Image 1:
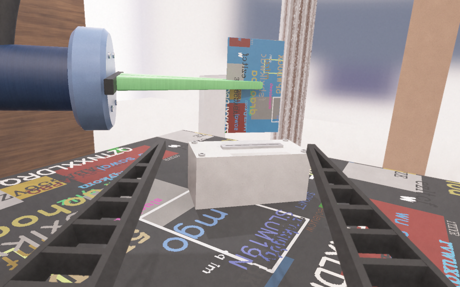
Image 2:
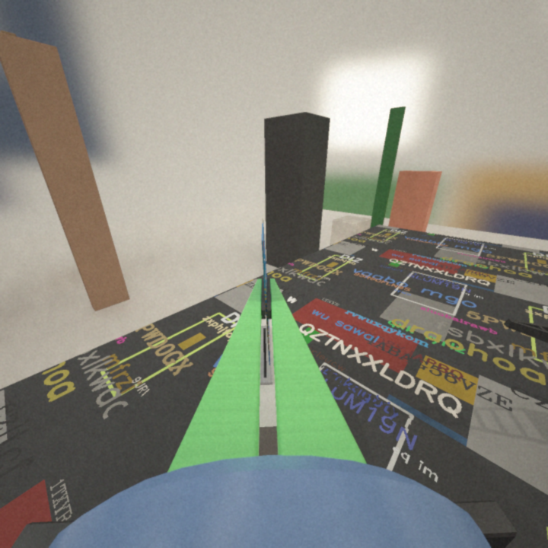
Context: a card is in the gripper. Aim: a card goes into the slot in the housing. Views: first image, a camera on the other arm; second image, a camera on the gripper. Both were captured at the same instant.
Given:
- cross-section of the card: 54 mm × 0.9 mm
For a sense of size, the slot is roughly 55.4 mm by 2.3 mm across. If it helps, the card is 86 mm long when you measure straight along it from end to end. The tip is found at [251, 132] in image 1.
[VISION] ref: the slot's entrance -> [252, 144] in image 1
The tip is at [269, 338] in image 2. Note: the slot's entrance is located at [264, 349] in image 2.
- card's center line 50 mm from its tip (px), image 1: [254, 79]
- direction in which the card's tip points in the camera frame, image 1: [-0.04, 0.97, 0.23]
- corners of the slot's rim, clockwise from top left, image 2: [263, 328], [265, 328], [266, 377], [263, 377]
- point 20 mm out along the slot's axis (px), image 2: [264, 329]
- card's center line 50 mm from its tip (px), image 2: [265, 280]
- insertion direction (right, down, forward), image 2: [0.00, 0.91, 0.42]
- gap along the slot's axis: 13.4 mm
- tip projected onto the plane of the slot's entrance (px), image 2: [269, 352]
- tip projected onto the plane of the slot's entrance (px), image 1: [250, 145]
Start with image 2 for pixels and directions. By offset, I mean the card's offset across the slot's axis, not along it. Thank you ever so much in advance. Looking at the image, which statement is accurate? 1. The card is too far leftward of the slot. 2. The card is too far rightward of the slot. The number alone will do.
2
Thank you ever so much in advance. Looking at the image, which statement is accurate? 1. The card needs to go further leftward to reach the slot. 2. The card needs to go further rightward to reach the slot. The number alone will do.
1
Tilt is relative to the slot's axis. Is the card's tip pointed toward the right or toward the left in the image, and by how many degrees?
Toward the right, 2°
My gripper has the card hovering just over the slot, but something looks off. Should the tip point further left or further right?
Further left.
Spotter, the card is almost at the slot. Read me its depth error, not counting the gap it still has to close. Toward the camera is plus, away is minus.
+2.7 mm
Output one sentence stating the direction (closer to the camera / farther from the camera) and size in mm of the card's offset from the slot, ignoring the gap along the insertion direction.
The card is 2.7 mm closer to the camera.
